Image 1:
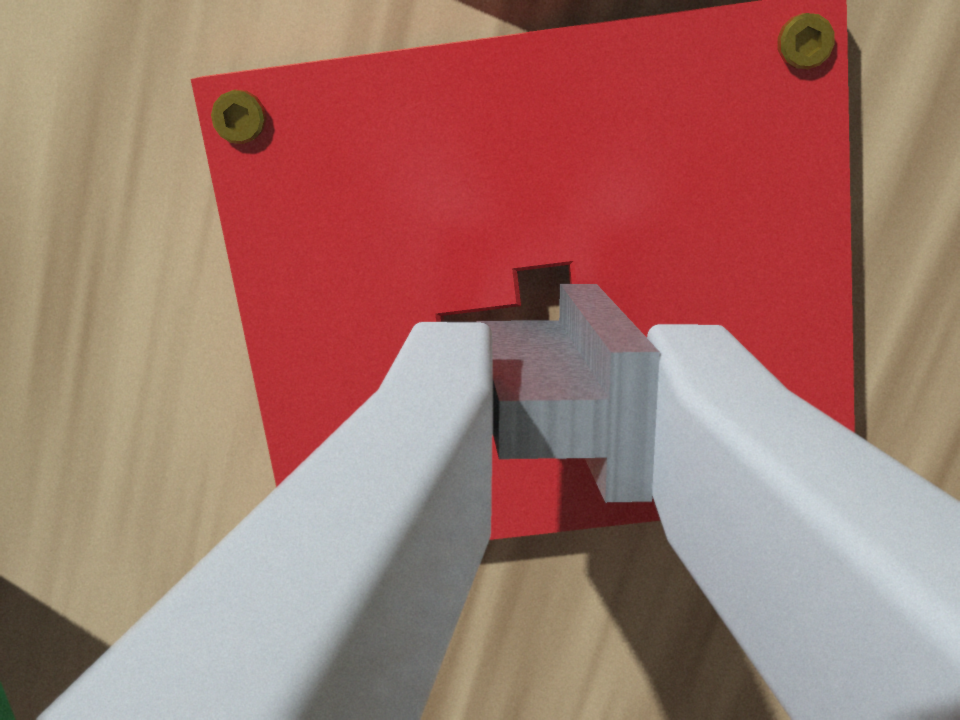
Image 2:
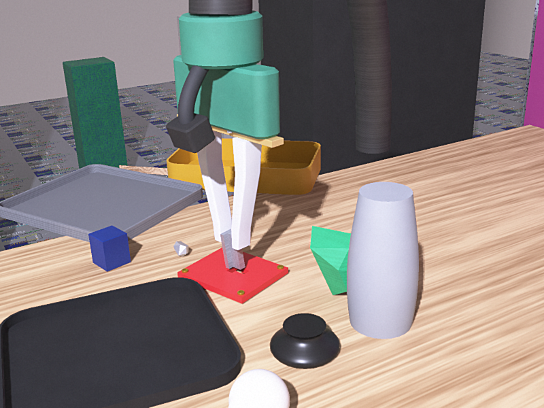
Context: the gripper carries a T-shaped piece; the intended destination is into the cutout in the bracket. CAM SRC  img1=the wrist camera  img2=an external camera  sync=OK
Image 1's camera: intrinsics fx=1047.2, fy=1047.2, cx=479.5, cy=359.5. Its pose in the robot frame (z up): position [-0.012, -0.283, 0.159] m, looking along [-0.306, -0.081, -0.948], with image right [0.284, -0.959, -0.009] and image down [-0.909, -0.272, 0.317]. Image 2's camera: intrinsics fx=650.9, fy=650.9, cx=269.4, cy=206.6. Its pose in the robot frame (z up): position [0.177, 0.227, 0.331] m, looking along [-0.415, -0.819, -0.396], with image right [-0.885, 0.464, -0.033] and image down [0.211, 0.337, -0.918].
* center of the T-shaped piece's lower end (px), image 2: [237, 266]
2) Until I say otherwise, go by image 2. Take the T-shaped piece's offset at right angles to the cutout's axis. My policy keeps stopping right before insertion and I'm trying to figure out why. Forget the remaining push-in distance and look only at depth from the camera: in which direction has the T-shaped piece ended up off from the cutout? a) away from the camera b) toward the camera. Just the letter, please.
a
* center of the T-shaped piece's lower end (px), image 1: [535, 342]
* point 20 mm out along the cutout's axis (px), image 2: [238, 251]
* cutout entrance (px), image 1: [510, 338]
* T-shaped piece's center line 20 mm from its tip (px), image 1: [555, 383]
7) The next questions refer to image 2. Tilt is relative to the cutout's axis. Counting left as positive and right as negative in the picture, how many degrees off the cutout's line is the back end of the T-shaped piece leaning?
6°
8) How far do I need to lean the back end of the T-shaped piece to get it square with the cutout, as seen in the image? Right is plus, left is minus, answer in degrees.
6°
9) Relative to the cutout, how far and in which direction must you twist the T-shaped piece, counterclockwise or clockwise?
Twist it 8° counterclockwise.
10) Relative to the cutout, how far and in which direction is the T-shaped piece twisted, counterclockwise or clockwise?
It's twisted 8° clockwise.
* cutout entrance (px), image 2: [239, 269]
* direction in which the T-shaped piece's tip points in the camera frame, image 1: [-0.07, -0.26, 0.96]
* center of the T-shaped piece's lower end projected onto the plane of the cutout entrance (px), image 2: [237, 268]
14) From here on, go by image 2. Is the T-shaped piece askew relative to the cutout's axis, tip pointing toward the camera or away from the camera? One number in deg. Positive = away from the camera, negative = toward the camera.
-1
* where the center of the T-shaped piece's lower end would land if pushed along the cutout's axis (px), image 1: [535, 338]
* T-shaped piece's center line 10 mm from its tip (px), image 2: [235, 257]
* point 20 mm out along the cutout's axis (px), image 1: [513, 387]
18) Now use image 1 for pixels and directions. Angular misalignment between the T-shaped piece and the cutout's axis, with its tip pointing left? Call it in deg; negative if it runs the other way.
+5
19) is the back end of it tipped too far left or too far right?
right
